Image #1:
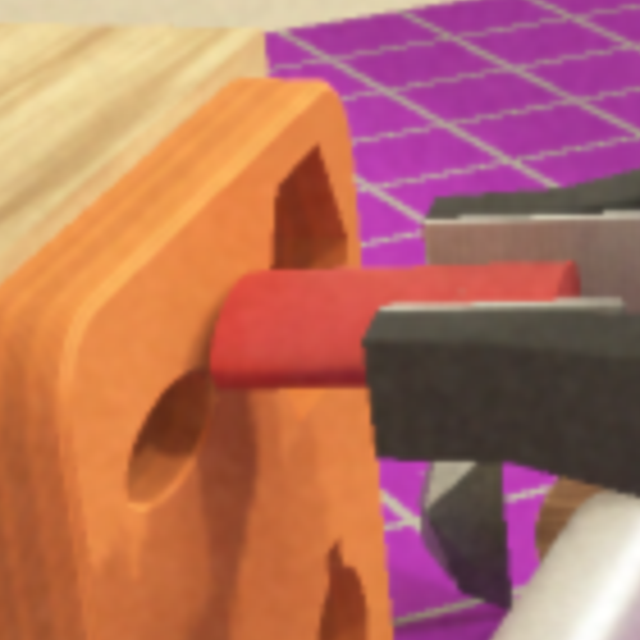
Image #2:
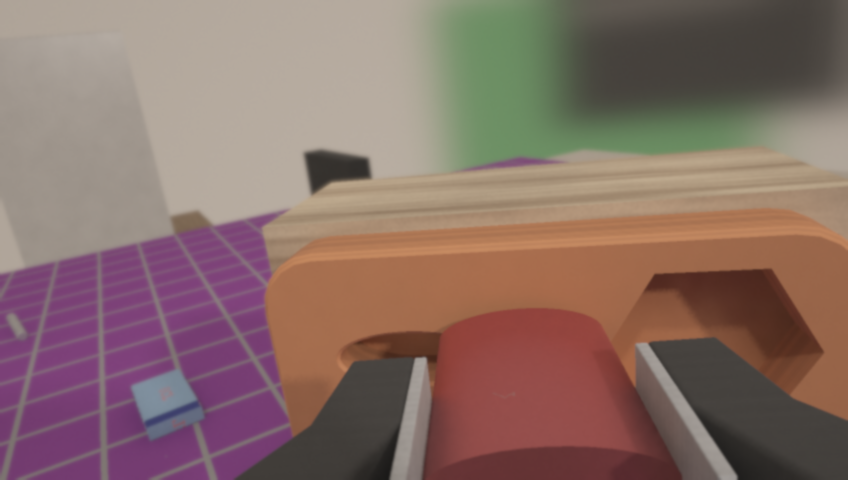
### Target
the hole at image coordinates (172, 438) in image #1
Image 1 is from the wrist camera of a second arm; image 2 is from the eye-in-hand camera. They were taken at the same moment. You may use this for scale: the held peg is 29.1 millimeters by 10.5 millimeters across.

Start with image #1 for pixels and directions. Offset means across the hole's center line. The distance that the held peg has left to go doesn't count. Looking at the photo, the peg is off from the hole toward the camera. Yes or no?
No
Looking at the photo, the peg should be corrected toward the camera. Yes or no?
Yes
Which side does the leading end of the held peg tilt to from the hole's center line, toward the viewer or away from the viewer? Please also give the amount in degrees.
5° toward
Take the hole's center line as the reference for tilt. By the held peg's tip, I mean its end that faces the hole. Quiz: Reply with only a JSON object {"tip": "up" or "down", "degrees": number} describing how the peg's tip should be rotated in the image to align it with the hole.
{"tip": "up", "degrees": 4}
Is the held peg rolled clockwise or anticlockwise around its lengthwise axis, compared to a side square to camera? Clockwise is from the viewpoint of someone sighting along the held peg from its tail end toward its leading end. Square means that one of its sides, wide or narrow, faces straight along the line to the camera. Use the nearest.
anticlockwise
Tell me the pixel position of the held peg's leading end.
[238, 329]
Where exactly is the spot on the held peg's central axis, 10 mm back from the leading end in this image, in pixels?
[320, 327]
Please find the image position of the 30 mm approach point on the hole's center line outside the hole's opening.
[425, 450]
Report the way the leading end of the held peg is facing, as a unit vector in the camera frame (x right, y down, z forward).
[-0.99, 0.00, 0.13]
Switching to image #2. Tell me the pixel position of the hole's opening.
[411, 359]
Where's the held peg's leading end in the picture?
[520, 335]
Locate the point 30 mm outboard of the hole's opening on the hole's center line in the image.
[370, 465]
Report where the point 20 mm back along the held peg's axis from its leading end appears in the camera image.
[531, 395]
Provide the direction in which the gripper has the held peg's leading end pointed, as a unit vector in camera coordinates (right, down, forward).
[0.08, -0.28, 0.96]
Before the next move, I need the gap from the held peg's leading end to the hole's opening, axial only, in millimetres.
2
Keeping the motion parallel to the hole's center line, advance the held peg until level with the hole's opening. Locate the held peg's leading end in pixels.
[520, 331]
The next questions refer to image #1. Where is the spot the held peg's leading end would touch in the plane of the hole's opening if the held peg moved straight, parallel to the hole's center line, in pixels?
[225, 329]
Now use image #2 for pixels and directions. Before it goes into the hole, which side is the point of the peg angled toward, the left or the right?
It's angled toward the left.
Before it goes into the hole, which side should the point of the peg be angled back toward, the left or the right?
It should be angled back toward the right.
